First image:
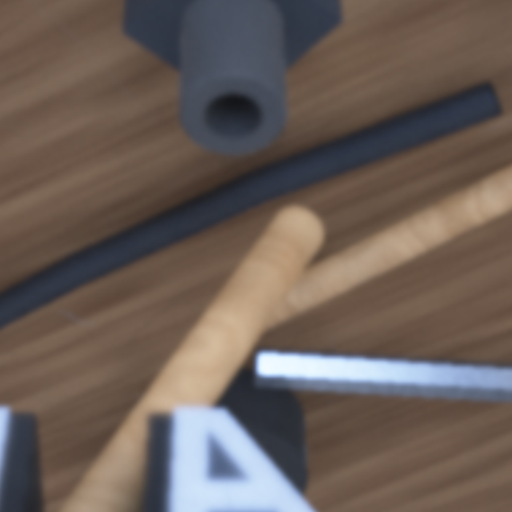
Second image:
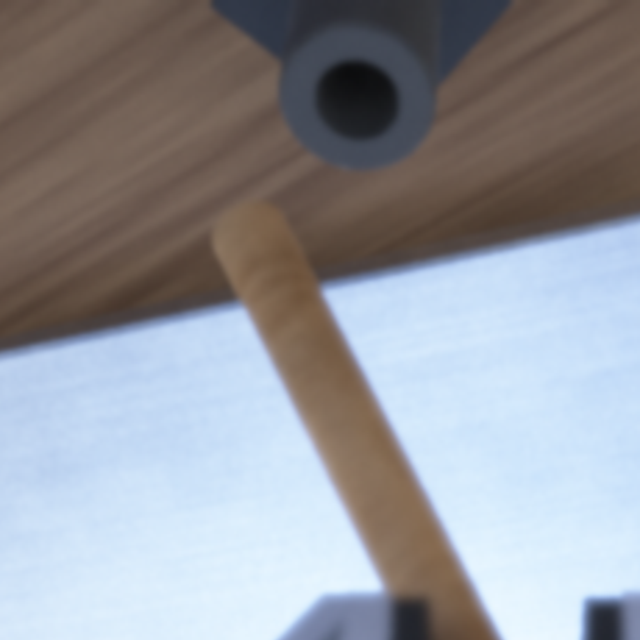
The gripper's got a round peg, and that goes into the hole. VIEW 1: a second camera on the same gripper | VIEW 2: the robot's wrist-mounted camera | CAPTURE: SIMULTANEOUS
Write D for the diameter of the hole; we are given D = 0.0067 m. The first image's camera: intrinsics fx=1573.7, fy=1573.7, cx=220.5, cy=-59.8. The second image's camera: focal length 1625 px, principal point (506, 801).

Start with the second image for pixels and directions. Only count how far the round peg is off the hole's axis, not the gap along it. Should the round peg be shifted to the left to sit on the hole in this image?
No
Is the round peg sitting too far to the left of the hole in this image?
Yes
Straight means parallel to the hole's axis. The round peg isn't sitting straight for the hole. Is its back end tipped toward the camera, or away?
Away
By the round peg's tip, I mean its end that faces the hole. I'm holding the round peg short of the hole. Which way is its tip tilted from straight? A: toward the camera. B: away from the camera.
A
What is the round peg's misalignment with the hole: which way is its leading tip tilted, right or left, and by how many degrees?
Left, 25.7 degrees
